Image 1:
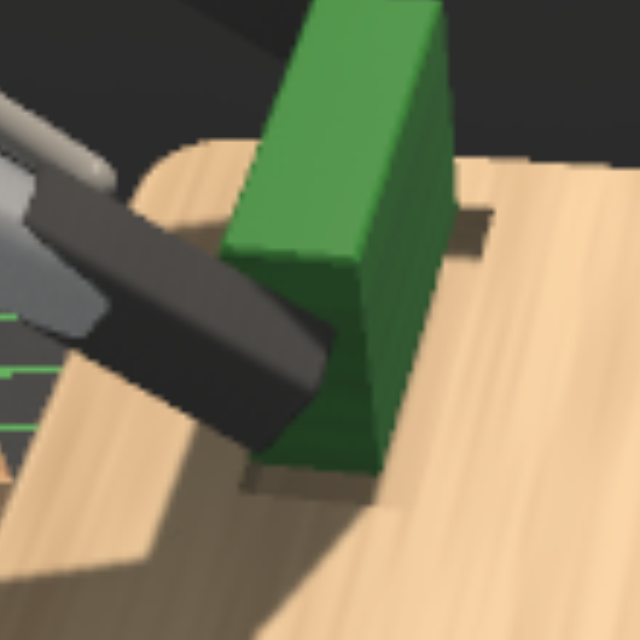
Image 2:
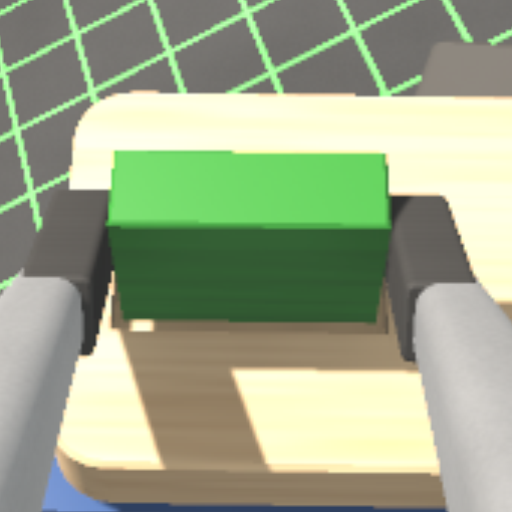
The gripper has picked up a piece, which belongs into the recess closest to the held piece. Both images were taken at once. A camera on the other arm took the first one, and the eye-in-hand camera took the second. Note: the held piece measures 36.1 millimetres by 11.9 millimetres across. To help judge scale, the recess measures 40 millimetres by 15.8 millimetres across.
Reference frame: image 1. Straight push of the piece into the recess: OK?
Yes. It's lined up and straight, so guide it straight in.
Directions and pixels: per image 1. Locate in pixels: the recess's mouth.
(372, 343)
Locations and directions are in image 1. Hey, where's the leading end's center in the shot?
(359, 333)
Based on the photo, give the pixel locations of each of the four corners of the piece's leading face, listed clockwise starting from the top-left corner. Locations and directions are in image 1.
(343, 205), (453, 214), (377, 475), (256, 463)
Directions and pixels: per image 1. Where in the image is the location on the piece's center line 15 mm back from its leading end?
(345, 212)
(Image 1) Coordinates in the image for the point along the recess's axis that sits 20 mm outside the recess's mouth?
(354, 182)
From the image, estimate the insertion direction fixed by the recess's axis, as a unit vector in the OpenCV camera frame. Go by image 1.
[0.09, 0.83, 0.55]
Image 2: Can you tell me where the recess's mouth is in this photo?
(249, 284)
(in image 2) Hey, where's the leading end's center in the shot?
(249, 287)
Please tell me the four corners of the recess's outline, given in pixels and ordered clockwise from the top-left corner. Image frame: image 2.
(116, 236), (383, 240), (388, 334), (109, 330)
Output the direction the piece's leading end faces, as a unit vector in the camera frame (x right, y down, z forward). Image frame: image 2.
[0.00, 0.56, 0.83]
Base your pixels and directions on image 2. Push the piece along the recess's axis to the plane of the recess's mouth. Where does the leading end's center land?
(249, 291)
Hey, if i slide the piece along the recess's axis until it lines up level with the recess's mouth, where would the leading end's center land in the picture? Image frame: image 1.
(360, 342)
